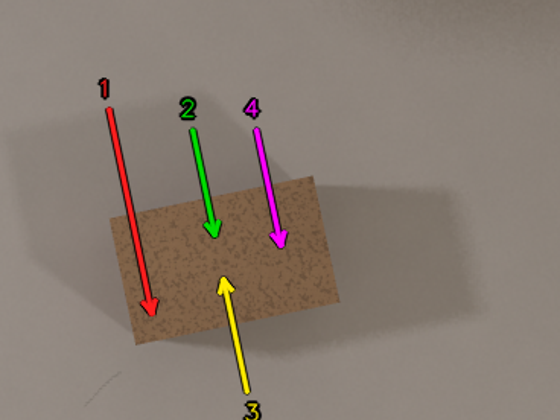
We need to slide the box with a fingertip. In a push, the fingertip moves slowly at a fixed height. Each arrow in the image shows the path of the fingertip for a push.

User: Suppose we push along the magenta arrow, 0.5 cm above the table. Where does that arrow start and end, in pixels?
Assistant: From [256, 130] to [280, 245]

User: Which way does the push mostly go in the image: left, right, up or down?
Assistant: down

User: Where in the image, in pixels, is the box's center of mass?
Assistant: [220, 260]

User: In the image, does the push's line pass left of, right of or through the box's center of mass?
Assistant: Right of it

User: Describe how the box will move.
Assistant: It slides, and turns clockwise by about 35° (seen from above).
